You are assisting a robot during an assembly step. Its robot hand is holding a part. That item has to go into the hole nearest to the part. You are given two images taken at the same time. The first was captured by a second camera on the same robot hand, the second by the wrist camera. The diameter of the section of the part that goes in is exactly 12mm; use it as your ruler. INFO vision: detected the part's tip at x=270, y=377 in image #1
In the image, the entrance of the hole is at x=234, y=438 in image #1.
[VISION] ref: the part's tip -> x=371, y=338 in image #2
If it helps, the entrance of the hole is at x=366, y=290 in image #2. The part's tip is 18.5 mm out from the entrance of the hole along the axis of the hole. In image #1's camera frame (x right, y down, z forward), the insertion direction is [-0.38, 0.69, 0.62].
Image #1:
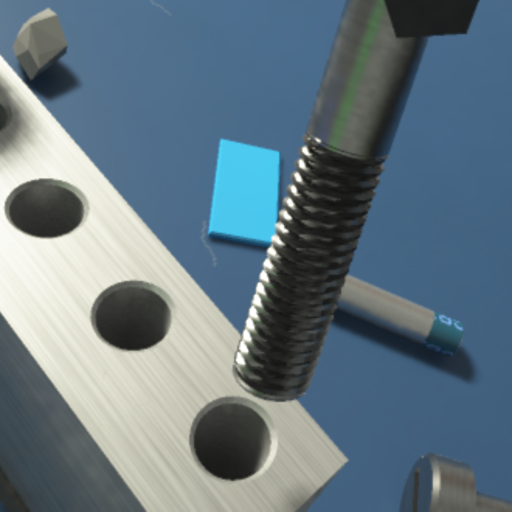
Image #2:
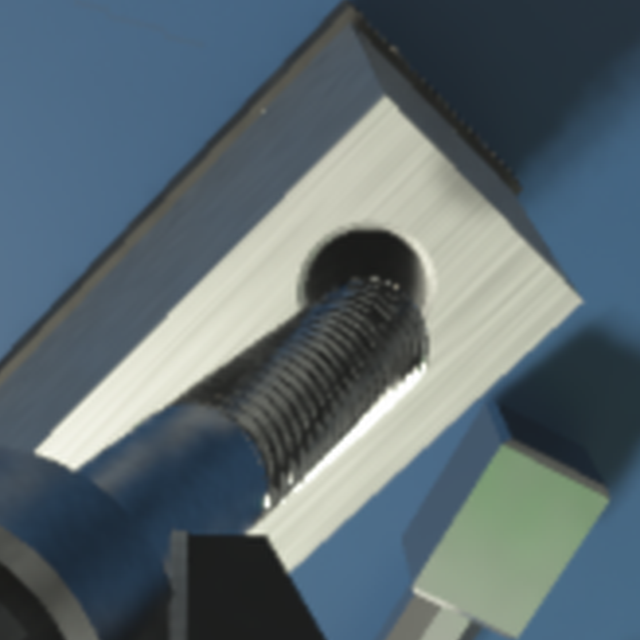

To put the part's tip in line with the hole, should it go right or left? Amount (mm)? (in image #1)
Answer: Left, 0.2 mm
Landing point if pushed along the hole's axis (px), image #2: x=357, y=284
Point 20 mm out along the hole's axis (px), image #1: x=268, y=377
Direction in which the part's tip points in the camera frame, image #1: [-0.31, 0.92, 0.25]

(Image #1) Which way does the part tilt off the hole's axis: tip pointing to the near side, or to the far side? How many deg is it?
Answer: Near side, 23 deg

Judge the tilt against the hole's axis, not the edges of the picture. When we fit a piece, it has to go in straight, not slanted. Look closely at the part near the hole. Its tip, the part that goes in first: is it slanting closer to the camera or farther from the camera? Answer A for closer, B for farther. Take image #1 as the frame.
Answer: A
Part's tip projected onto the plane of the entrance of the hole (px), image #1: x=238, y=433

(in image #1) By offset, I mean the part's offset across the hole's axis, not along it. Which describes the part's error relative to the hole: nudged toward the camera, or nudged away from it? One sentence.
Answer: It's nudged away from the camera.
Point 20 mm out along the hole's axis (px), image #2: x=382, y=349
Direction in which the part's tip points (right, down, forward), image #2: [0.42, -0.41, 0.81]
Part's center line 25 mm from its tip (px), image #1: x=319, y=226

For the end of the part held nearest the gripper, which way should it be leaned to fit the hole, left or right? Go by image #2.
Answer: right

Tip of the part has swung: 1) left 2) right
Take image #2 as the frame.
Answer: 2
